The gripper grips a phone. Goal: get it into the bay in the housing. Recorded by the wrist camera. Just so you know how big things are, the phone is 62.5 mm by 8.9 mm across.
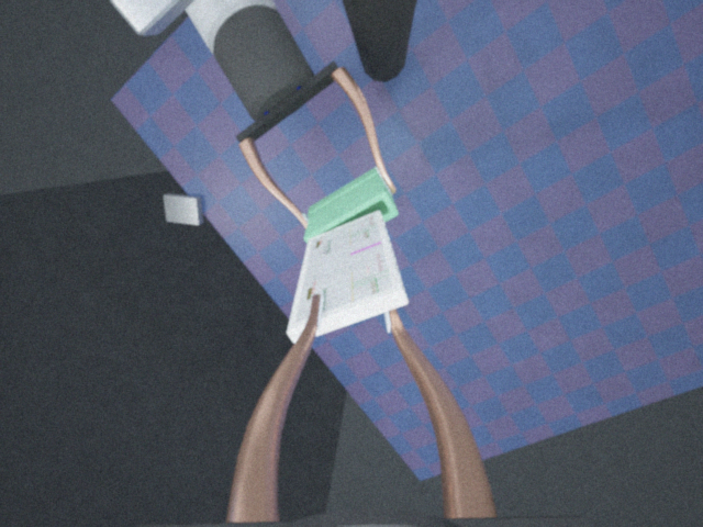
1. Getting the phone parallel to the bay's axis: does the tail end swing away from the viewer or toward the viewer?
Away

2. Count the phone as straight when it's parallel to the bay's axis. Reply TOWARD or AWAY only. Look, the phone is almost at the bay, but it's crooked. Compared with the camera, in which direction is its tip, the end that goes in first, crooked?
AWAY

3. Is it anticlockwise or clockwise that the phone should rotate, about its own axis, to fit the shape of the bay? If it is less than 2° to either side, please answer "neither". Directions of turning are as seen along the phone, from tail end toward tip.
Anticlockwise

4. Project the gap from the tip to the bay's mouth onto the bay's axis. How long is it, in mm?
1.2 mm

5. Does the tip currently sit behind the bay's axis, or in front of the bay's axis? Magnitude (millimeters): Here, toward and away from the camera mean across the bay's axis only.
2.2 mm behind

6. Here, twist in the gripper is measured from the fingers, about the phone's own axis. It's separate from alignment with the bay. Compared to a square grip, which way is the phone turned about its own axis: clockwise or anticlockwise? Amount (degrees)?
23.8° anticlockwise

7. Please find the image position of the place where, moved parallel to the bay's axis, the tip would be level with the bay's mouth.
(345, 229)

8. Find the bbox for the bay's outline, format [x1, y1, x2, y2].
[311, 199, 390, 251]

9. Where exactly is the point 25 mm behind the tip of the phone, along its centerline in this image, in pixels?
(345, 242)

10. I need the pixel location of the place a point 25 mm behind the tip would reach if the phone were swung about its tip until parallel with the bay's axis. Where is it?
(345, 245)

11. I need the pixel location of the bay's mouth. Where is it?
(350, 226)

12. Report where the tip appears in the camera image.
(345, 229)
